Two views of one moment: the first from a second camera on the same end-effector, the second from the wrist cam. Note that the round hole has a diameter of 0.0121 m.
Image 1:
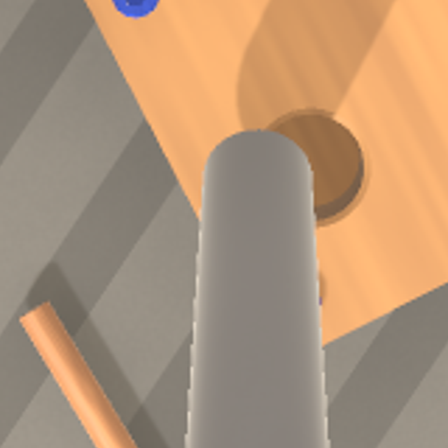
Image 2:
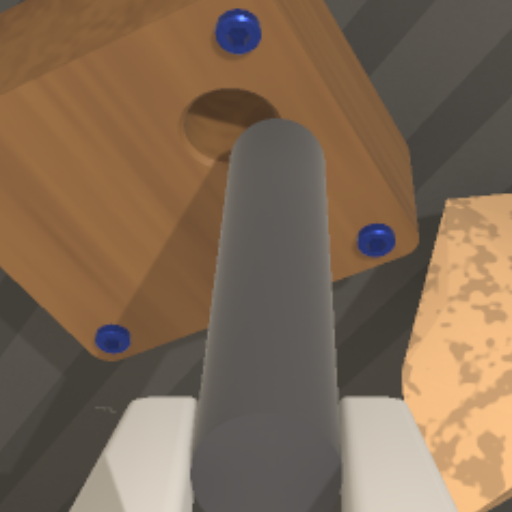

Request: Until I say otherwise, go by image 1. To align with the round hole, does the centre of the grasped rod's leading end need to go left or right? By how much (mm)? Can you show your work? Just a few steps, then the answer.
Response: Tip at (257, 178), round hole at (310, 168)
Gap along the axis ≈ 7.3 mm
Pushed straight in, it lands at (258, 173)
Its miss has a component of 52.0 px left
Scale that way ≈ 8.84 px/mm
Offset = 52.0 / 8.84 = 5.9 mm
Final answer: Right, 5.9 mm
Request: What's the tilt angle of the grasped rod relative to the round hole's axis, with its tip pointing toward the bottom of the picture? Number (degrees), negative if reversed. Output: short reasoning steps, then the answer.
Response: Tip at (257, 178)
30 mm back along its center line: (257, 322)
If it were straight, that would be at (249, 206)
The difference has a component of 119.5 px toward the bottom of the picture
At about 10.7 px/mm, that's 119.5 / 10.7 = 11.2 mm
Its tail end leans asin(11.2 / 30) = 22° that way, so its tip points toward the top of the picture
Final answer: -22
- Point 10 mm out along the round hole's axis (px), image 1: (311, 175)
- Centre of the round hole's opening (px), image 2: (230, 130)
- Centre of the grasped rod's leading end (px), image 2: (277, 165)
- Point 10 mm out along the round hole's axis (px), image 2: (230, 184)
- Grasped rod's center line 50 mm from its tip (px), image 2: (270, 357)
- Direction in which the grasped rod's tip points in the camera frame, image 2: [0.00, -0.55, 0.84]
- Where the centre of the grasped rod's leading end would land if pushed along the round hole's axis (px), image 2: (276, 126)
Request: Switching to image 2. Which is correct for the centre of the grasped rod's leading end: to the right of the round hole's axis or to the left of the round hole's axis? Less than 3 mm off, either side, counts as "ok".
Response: Right
